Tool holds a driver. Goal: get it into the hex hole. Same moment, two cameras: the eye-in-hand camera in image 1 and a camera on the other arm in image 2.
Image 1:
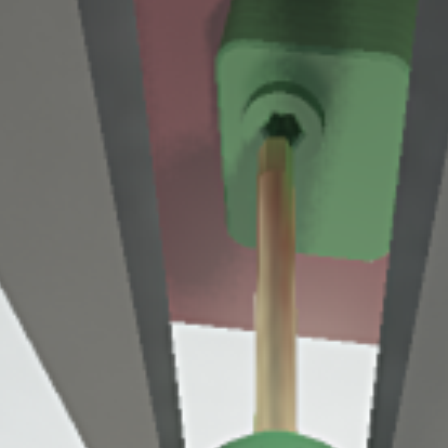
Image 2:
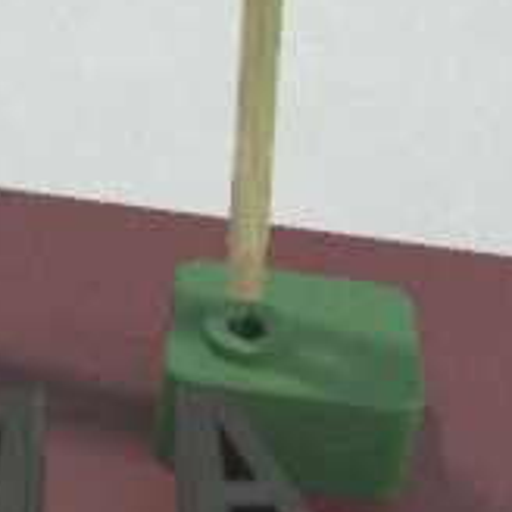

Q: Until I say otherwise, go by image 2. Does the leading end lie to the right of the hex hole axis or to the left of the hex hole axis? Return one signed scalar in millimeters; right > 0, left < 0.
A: -1.2

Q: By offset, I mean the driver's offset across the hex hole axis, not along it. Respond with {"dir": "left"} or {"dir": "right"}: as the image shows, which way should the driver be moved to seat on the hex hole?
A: {"dir": "right"}

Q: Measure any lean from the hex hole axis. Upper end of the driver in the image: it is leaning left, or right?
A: left

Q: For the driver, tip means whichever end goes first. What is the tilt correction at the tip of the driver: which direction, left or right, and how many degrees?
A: Left, 5°

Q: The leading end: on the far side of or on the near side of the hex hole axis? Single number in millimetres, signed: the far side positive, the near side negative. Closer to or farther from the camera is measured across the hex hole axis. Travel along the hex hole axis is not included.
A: -0.4

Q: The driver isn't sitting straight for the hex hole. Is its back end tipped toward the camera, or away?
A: Away
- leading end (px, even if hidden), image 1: (275, 151)
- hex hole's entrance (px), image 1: (282, 131)
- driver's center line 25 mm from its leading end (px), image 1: (275, 243)
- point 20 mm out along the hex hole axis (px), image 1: (266, 209)
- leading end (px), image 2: (244, 294)
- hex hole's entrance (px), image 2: (246, 325)
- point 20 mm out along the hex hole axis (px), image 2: (262, 234)
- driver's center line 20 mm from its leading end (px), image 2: (251, 192)
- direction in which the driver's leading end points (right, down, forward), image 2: [-0.01, 0.92, 0.38]
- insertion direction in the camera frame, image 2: [-0.08, 0.85, 0.52]
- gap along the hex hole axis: 6.9 mm
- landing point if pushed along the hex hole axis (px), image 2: (239, 325)
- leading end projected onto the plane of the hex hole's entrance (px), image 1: (281, 125)

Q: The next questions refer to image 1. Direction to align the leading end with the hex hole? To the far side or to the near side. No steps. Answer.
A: far side
